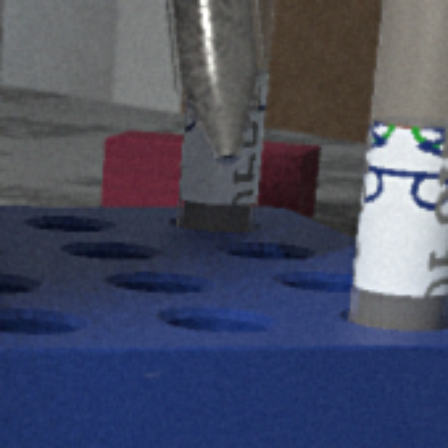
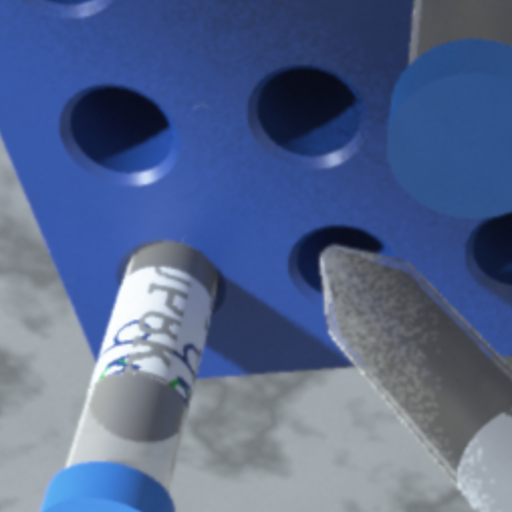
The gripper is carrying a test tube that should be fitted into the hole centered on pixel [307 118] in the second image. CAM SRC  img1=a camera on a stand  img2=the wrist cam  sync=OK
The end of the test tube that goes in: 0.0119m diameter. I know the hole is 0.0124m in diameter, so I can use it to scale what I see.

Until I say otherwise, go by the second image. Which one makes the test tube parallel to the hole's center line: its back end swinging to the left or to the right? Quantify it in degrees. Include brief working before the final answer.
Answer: Tip at (332, 257)
30 mm back along its center line: (465, 404)
If it were straight, that would be at (304, 449)
The difference has a component of 151.3 px to the right
At about 10.01 px/mm, that's 151.3 / 10.01 = 15.1 mm
Its back end leans asin(15.1 / 30) = 30° that way, so its tip points to the left
Final answer: 30 degrees left
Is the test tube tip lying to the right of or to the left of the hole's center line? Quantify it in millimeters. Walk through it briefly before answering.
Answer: Tip at (332, 257), hole at (307, 118)
Gap along the axis ≈ 15.4 mm
Pushed straight in, it lands at (343, 177)
Its miss has a component of 44.7 px to the right
Scale that way ≈ 8.32 px/mm
Offset = 44.7 / 8.32 = 5.4 mm
Final answer: 5.4 mm right
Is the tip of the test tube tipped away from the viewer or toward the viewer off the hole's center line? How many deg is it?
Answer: 11 degrees away
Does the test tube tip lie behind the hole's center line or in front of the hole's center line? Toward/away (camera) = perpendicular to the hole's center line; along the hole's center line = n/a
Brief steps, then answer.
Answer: The second image: tip at (332, 257), hole at (307, 118)
The first image: tip at (228, 159), hole at (159, 282)
Let g be the gap along the axis, d the offset away from the second image's camera, and s the offset to the right in the second image
s ≈ 5.4 mm
In the second image it looks 14.8 mm out along the axis: 0.56 g + 0.83 d - 0.02 s = 14.8
In the first image it looks 16.1 mm out along the axis: 0.98 g + 0.18 s = 16.1
Solving: g = 15.4 mm, d = 7.5 mm
Final answer: Behind
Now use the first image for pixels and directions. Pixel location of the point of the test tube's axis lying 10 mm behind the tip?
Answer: (220, 87)
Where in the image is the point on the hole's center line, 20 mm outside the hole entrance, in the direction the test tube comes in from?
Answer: (171, 124)
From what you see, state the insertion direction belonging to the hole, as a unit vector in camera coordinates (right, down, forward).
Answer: [-0.03, 0.93, 0.36]
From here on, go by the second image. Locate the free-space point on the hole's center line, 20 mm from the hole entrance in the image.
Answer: (288, 222)
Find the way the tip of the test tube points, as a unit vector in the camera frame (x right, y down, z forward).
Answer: [-0.50, -0.55, 0.67]
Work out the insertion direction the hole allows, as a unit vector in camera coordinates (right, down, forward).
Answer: [0.03, -0.69, 0.72]
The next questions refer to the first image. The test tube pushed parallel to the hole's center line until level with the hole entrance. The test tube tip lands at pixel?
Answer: (218, 278)
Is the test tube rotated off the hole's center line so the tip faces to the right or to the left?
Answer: Right
